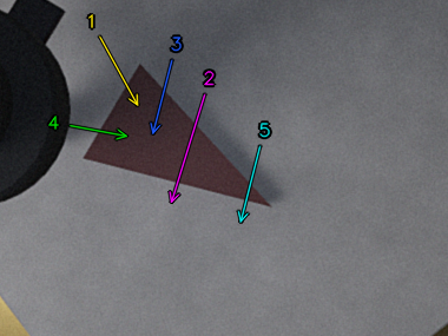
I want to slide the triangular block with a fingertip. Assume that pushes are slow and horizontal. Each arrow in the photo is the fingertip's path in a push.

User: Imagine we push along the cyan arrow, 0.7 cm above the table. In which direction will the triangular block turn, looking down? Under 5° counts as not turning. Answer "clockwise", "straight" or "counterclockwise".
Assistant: clockwise
